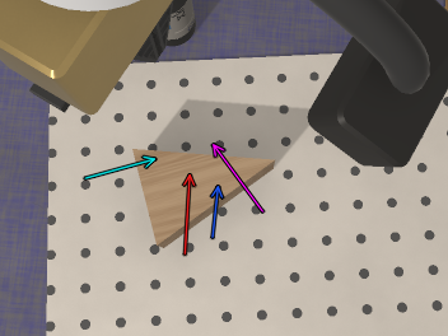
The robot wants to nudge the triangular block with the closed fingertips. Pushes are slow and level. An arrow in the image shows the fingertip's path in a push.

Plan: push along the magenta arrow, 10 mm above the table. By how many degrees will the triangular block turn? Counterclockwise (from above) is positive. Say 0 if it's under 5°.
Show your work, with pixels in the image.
The push goes from (262, 211) to (213, 144).
In the image, it goes mostly up.
The center of mass is at (190, 188).
The push's line passes right of the center of mass.
Pushing up, right of the center of mass, turns it counterclockwise.
Answer: 49
